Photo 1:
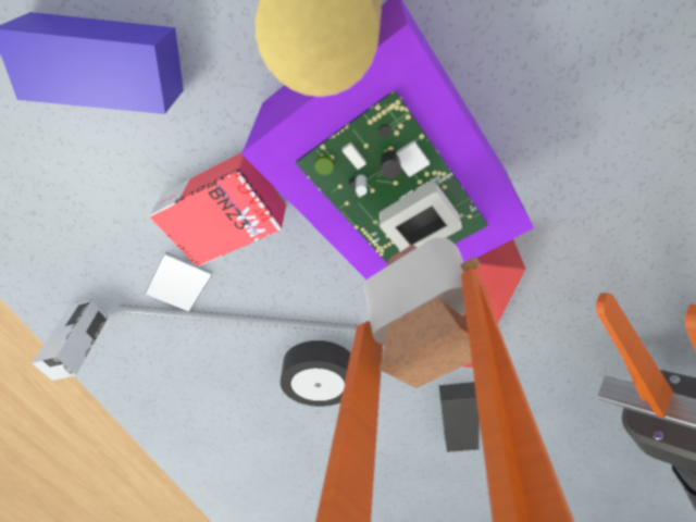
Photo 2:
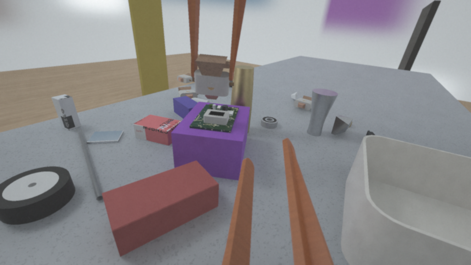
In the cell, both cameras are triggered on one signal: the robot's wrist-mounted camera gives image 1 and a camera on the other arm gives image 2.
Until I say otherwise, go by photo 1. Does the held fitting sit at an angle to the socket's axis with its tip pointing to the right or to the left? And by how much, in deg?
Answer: 6 degrees left
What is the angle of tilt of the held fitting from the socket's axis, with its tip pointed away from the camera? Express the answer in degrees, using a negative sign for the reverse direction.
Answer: -9
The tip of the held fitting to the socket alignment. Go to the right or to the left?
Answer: right
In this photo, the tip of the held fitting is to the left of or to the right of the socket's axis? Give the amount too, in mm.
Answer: 7.1 mm left
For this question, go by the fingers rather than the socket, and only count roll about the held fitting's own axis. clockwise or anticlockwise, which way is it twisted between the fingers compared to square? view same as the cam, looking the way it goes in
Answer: anticlockwise
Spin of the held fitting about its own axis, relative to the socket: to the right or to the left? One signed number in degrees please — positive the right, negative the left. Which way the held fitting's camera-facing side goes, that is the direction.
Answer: -4
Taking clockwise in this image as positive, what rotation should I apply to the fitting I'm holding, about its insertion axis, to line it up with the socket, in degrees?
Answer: +4°
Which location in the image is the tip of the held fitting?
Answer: [405, 255]
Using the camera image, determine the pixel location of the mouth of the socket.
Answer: [421, 226]
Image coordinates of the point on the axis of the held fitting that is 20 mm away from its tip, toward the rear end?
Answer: [418, 299]
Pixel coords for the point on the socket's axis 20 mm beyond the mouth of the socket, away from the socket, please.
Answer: [427, 260]
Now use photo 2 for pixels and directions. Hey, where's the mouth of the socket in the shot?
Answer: [216, 113]
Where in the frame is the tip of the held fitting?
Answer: [212, 97]
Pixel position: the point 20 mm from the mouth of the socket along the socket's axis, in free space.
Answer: [217, 96]
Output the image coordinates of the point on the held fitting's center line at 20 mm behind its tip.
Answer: [212, 80]
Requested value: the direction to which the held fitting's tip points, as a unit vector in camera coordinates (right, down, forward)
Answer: [-0.07, 0.78, 0.63]
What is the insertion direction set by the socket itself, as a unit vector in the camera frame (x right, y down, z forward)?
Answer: [-0.06, 0.88, 0.47]
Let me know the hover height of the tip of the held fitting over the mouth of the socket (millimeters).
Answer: 16.2
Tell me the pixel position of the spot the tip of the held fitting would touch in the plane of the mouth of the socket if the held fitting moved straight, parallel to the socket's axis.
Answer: [212, 111]
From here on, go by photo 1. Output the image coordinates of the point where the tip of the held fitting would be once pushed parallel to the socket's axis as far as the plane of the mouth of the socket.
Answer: [402, 228]
